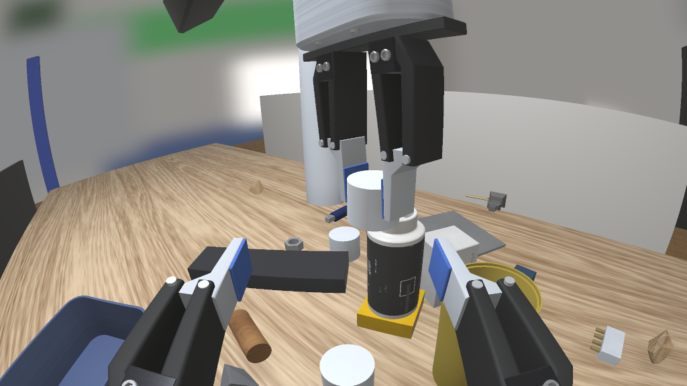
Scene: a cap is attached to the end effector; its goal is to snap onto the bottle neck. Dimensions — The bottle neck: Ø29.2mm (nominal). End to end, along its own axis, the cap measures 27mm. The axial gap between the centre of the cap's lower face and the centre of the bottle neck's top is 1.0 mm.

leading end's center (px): (373, 218)
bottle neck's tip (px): (396, 211)
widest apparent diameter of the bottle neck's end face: 40 px
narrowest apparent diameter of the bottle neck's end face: 17 px
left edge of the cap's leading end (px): (347, 217)
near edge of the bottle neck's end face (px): (397, 220)
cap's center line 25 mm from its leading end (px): (374, 182)
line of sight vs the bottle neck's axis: 65 deg
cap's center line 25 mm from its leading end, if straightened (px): (372, 181)
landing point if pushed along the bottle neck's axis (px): (373, 219)

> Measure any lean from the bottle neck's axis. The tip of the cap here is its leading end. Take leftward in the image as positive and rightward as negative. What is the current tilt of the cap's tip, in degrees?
2°

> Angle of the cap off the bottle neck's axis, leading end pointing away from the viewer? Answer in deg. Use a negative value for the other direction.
2

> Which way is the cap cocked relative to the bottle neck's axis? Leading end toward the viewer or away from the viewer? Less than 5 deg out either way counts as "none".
none

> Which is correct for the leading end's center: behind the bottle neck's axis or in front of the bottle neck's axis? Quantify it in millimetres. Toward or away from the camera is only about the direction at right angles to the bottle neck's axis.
in front, 13 mm

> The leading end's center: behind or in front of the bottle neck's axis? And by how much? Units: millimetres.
in front, 13 mm
